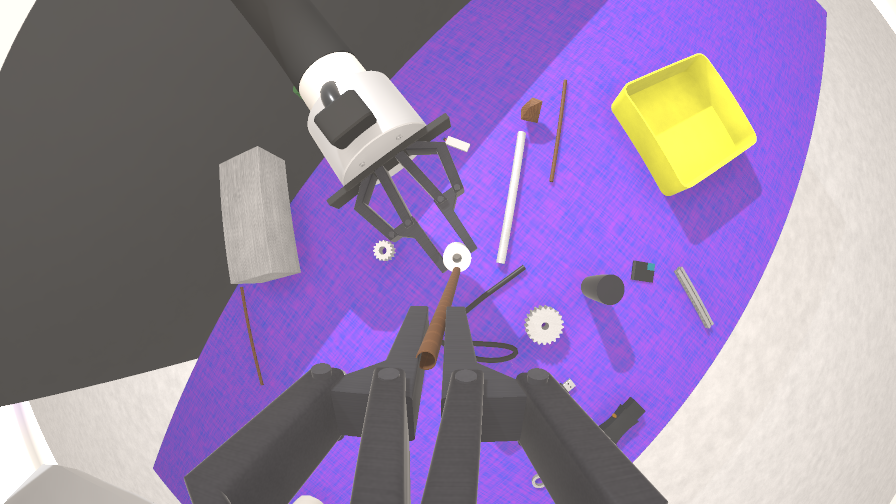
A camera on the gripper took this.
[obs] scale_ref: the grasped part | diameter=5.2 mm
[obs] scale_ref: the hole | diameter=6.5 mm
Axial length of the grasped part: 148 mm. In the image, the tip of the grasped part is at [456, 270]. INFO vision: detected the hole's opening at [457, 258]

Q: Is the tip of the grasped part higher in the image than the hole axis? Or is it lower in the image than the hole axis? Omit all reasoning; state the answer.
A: Lower
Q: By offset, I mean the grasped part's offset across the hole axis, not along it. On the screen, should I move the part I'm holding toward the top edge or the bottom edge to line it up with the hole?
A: top
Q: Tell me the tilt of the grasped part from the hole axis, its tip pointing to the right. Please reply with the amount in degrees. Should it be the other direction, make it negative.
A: 3.3
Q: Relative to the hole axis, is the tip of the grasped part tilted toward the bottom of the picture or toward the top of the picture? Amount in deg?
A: 1.3° up
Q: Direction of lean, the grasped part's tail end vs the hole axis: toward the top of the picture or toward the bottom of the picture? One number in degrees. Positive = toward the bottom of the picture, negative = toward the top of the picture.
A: 1.3
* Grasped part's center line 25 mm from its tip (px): [454, 276]
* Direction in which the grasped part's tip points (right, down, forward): [0.07, -0.09, 0.99]
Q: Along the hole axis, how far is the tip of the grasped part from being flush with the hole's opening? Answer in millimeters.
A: Hard to tell when looking along the axis: probably 0 to 16 mm. A look from the side would help.
